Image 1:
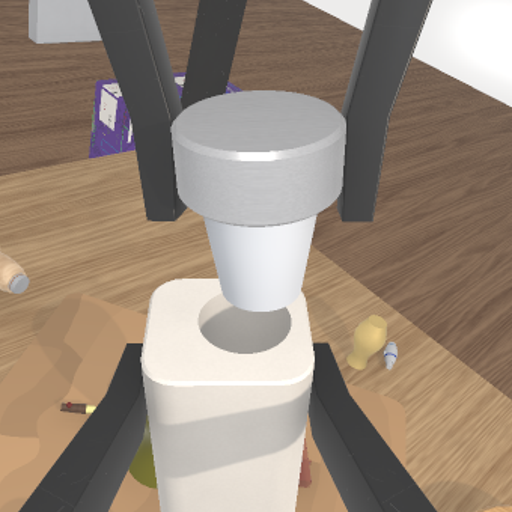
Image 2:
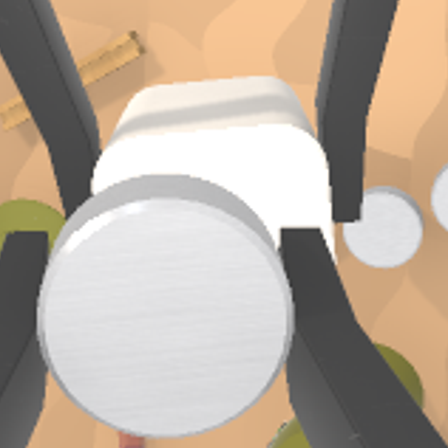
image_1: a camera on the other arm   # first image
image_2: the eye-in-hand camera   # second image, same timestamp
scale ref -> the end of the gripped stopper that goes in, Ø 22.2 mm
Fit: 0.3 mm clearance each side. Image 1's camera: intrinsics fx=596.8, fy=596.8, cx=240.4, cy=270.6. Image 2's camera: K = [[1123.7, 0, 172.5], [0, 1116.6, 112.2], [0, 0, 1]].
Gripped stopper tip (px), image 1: (261, 286)
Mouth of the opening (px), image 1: (244, 319)
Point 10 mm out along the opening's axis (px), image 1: (245, 288)
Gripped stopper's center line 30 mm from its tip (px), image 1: (258, 156)
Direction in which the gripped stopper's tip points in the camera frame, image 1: [0.04, 0.81, 0.58]
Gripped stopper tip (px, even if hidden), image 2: (163, 228)
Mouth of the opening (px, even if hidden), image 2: (192, 250)
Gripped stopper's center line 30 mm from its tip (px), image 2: (165, 301)
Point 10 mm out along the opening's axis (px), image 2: (190, 267)
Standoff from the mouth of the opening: 18 mm
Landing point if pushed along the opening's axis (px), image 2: (169, 200)
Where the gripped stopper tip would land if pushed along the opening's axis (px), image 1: (258, 346)

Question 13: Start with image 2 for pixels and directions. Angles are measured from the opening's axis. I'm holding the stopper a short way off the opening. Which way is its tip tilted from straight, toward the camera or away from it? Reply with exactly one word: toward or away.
toward

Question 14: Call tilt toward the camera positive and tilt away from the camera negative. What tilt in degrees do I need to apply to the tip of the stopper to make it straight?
-2°

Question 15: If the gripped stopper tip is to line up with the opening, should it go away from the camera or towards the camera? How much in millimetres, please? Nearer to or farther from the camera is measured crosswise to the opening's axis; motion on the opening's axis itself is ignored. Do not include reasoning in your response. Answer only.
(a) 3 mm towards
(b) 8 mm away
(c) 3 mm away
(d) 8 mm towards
b

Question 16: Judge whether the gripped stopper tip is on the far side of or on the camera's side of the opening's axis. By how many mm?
Camera's side, 8 mm

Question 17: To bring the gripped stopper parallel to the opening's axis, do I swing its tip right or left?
Right

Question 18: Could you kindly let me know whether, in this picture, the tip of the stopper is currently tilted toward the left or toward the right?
The tip is tilted toward the left.
